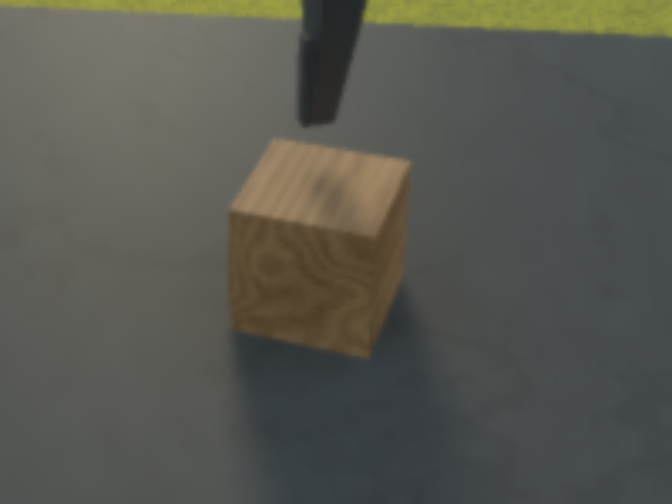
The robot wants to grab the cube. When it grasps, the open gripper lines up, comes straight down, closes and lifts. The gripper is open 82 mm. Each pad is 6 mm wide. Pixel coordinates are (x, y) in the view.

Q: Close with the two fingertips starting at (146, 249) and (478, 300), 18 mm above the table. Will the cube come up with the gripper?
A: Yes.
